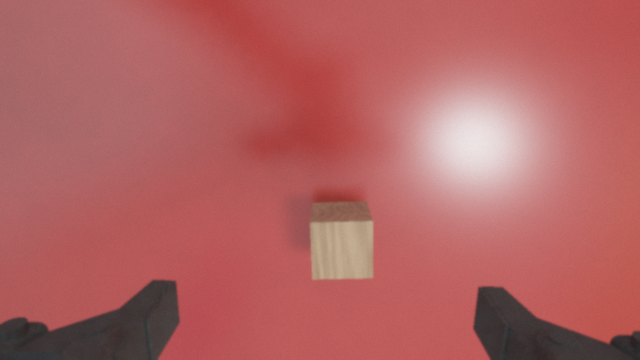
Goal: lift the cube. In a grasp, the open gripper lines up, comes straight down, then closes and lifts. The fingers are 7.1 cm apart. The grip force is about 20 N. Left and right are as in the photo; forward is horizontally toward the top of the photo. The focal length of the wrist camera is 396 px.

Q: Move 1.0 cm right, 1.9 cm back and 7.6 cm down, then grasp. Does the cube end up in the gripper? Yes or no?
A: Yes
